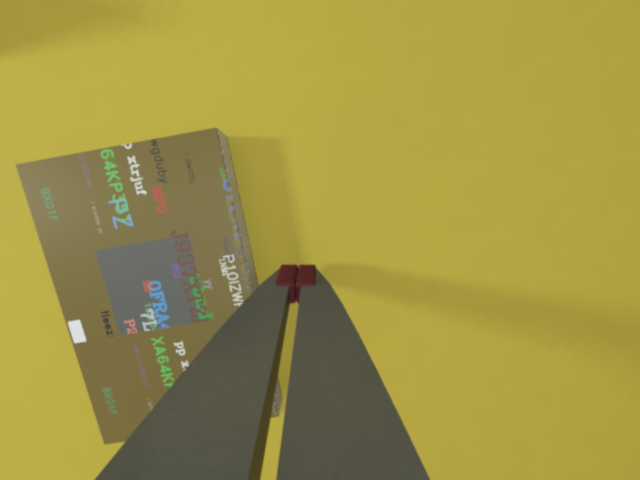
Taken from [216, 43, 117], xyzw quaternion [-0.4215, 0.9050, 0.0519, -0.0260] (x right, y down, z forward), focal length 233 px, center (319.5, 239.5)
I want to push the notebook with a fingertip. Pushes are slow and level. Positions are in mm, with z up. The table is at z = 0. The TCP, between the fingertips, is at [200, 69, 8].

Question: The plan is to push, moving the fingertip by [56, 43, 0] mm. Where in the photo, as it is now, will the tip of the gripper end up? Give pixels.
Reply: [152, 242]

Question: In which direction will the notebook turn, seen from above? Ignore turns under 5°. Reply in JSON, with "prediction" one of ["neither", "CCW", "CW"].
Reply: {"prediction": "CCW"}
